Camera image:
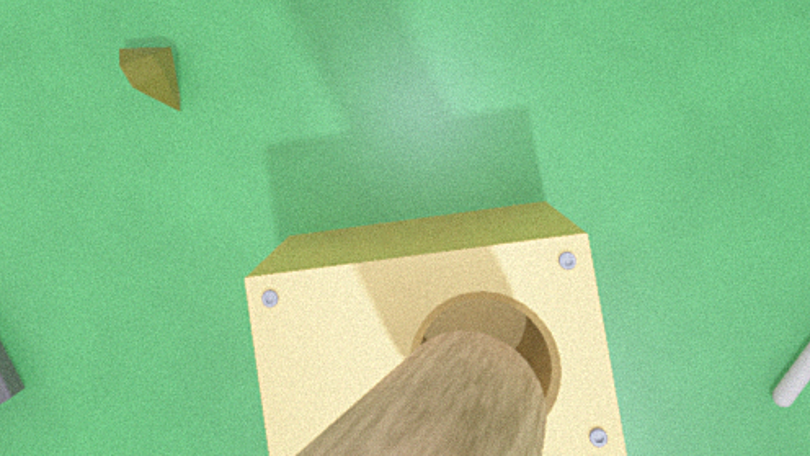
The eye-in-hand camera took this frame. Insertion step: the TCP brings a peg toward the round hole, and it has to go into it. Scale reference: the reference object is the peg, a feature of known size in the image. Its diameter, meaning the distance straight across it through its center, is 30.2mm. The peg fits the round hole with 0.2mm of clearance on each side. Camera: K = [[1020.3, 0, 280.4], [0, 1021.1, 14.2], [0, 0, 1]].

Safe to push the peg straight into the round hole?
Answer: Not yet. Tilt the peg's back end 8 degrees right and 5 degrees down in the image, pivoting on its leading end. Move the peg 5 mm right. Then slide it straight in.

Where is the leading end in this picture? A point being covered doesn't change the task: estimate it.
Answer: (468, 409)

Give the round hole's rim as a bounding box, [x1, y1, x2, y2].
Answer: [418, 300, 552, 436]

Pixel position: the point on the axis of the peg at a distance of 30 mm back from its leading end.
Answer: (450, 443)

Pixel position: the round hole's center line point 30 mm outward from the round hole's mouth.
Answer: (493, 405)

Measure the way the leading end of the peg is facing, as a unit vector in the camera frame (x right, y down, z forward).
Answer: [0.28, 0.18, 0.94]

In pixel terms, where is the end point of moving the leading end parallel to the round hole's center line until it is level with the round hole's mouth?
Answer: (461, 365)

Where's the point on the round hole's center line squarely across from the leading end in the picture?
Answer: (495, 412)
